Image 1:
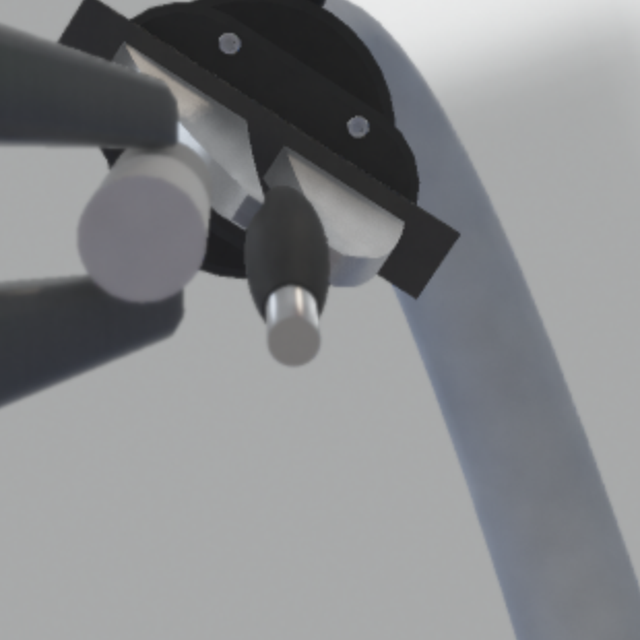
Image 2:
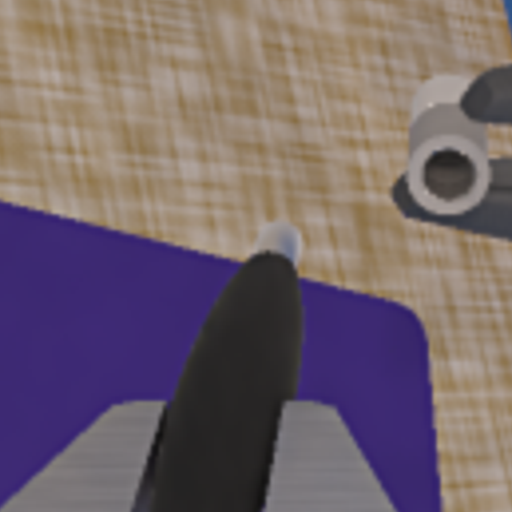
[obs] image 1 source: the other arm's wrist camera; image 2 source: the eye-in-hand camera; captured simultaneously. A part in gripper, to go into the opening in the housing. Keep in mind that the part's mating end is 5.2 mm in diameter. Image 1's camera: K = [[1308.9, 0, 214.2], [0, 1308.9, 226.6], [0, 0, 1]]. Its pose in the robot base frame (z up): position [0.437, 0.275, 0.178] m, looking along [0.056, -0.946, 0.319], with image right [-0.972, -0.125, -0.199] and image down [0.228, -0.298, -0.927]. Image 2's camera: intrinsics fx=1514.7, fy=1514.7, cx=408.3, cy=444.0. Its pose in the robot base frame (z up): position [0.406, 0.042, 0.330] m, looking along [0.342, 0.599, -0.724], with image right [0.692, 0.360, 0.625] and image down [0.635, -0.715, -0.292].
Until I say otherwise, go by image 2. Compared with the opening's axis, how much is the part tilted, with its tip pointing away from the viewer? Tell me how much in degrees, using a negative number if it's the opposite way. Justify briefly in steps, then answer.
Tip at (279, 242)
50 mm back along its center line: (220, 451)
If it were straight, that would be at (222, 470)
The difference has a component of 18.6 px toward the viewer
At about 10.55 px/mm, that's 18.6 / 10.55 = 1.8 mm
Its tail end leans asin(1.8 / 50) = 2° that way, so its tip points away from the viewer
Final answer: 2
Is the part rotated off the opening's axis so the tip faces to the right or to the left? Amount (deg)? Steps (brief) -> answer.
Tip at (279, 242)
50 mm back along its center line: (220, 451)
If it were straight, that would be at (222, 470)
The difference has a component of 3.8 px to the left
At about 12.32 px/mm, that's 3.8 / 12.32 = 0.3 mm
Its tail end leans asin(0.3 / 50) = 0° that way
Final answer: 0°
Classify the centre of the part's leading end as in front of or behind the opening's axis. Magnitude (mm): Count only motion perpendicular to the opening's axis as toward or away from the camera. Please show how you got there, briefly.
Tip at (279, 242), opening at (448, 175)
Gap along the axis ≈ 4.5 mm
Pushed straight in, it lands at (283, 227)
Its miss has a component of 73.5 px away from the viewer
Scale that way ≈ 8.47 px/mm
Offset = 73.5 / 8.47 = 8.7 mm
Final answer: 8.7 mm behind
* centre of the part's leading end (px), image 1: (293, 341)
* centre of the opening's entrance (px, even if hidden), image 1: (160, 188)
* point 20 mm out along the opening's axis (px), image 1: (171, 160)
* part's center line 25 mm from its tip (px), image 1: (288, 277)
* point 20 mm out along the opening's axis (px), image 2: (449, 242)
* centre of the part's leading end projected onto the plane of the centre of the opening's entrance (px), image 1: (296, 354)
